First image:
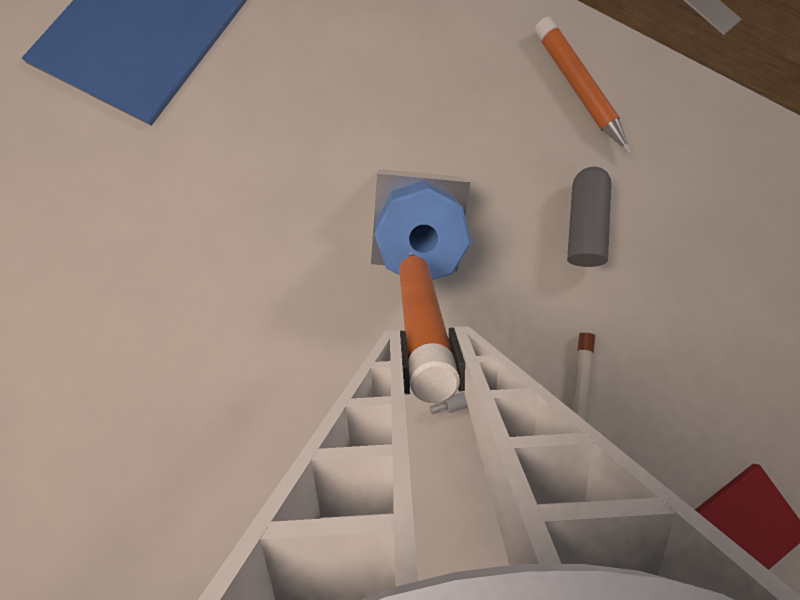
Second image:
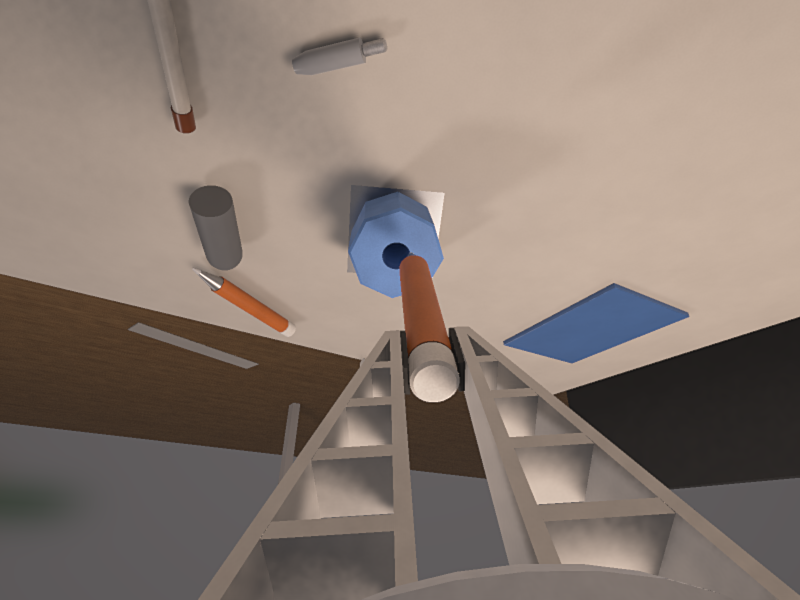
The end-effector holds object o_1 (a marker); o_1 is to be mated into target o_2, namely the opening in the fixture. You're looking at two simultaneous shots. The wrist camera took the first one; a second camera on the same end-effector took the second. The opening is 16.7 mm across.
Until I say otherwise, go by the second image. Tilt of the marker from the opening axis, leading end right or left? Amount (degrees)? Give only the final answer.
0°
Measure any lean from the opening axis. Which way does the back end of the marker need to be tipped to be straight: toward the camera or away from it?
The back end needs to be tipped away from the camera.
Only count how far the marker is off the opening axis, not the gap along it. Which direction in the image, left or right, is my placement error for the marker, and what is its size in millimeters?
Right, 8.4 mm
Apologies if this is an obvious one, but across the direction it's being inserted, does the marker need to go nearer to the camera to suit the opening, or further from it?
further
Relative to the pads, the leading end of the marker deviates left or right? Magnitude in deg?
0°
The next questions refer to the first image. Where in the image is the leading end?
(411,253)
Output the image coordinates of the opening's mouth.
(423,238)
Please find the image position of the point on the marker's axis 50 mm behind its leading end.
(417,287)
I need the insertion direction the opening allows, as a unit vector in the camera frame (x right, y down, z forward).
[-0.02, -0.36, 0.93]
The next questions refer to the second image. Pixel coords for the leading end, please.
(410,253)
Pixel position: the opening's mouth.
(396,256)
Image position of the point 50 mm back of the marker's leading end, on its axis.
(417,287)
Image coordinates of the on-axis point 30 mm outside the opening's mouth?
(398,276)
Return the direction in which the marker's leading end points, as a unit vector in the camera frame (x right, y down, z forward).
[-0.03, -0.40, 0.92]
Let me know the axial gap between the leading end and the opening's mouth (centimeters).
1.14 cm
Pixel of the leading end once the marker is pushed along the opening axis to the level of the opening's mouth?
(409,246)
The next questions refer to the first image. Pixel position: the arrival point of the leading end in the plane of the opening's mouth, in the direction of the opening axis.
(410,248)
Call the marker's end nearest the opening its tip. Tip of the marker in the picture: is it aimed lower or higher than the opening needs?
higher
